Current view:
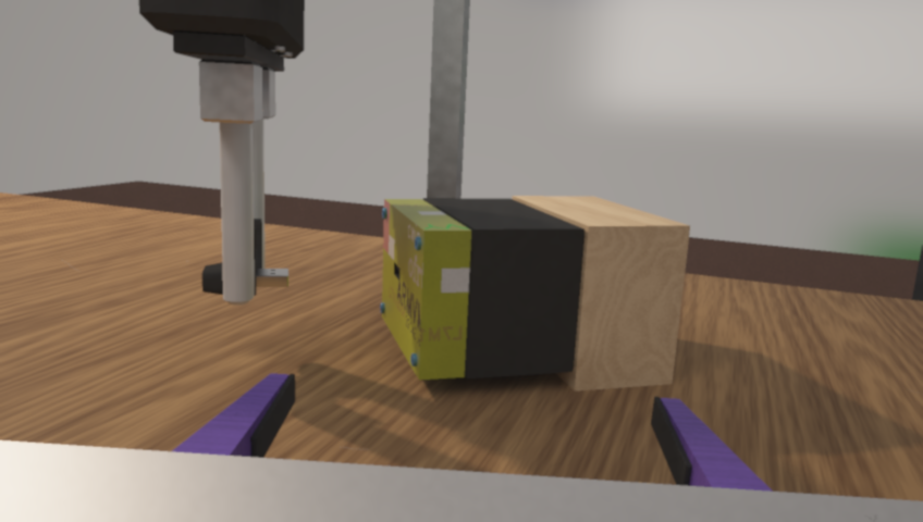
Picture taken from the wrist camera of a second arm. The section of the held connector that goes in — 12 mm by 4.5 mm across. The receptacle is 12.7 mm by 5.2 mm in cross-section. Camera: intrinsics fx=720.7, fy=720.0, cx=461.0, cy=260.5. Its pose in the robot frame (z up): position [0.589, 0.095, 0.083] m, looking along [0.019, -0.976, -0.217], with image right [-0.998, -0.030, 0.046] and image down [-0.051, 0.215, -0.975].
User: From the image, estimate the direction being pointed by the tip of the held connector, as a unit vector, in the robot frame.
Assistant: [-0.97, -0.25, 0.00]
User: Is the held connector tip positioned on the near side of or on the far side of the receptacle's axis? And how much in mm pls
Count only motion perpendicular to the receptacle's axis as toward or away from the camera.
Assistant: Unclear from this view: somewhere between 3.0 mm to the near side and 7.0 mm to the far side. I'd look again from closer, or from another side.
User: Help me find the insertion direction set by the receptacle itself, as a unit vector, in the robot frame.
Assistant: [-0.95, -0.30, 0.00]
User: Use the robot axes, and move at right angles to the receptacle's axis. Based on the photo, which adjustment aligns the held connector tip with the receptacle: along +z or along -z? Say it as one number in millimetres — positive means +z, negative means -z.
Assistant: +1.6
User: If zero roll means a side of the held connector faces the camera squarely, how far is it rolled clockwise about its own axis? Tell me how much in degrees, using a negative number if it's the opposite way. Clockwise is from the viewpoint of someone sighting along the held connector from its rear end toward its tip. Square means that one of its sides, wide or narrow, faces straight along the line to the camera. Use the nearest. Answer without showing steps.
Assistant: +14
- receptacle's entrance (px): (396, 271)
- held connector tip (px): (288, 277)
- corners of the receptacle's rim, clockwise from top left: (394, 261), (400, 268), (399, 281), (393, 273)
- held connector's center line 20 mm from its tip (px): (234, 278)
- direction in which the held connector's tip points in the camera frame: [0.97, -0.01, 0.23]
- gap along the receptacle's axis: 42.6 mm
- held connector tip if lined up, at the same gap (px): (288, 273)
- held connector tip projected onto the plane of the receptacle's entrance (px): (396, 275)
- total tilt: 3 degrees
